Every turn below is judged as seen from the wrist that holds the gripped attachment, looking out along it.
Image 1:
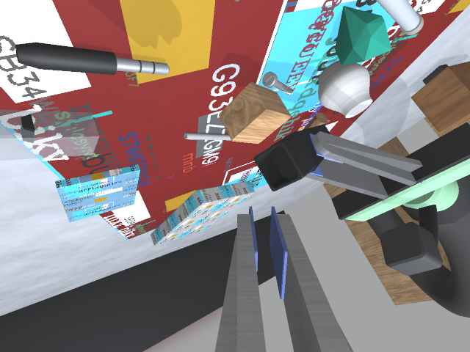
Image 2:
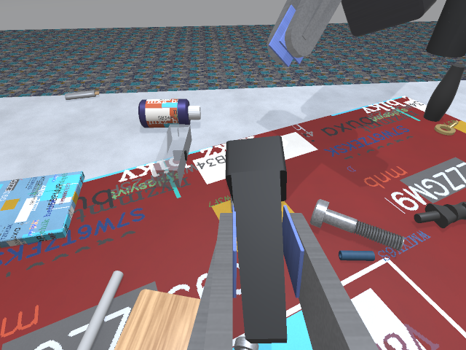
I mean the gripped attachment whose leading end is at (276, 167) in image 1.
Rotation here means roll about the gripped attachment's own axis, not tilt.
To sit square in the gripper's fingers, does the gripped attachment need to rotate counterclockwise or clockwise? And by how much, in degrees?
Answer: 8.6° clockwise
